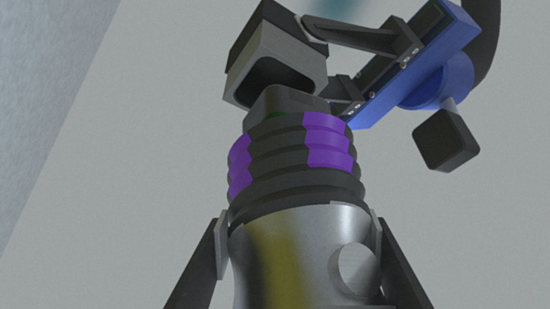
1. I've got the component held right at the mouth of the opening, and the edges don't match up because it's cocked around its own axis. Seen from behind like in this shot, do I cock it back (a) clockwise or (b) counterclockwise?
a
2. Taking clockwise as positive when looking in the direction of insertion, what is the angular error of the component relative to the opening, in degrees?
-5°
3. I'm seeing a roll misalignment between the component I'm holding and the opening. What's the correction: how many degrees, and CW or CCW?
5° CW
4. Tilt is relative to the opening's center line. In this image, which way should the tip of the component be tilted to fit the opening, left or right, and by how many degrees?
Right, 6 degrees
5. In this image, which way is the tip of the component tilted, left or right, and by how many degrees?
Left, 6 degrees
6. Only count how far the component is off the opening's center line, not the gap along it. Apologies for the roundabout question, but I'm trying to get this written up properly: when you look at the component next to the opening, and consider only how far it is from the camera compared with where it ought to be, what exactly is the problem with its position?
It's too close to the camera
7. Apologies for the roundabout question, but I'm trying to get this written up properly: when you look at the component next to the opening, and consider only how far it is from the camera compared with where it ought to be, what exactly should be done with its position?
Move it farther from the camera
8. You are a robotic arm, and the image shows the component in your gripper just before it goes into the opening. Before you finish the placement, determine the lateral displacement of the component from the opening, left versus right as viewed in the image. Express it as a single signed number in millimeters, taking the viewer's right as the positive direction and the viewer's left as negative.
+5.6 mm
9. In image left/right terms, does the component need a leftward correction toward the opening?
Yes
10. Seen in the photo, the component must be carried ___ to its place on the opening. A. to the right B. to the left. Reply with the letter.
B
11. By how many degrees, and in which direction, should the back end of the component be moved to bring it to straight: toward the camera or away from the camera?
9°, toward the camera
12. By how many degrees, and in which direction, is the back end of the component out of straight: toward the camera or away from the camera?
9°, away from the camera
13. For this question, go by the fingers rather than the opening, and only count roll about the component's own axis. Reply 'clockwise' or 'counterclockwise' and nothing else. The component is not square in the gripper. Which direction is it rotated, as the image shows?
clockwise
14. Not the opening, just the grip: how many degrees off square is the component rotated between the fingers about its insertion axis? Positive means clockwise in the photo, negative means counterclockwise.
30°
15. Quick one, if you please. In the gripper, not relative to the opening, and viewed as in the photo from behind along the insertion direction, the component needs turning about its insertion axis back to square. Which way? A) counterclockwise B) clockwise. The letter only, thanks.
A
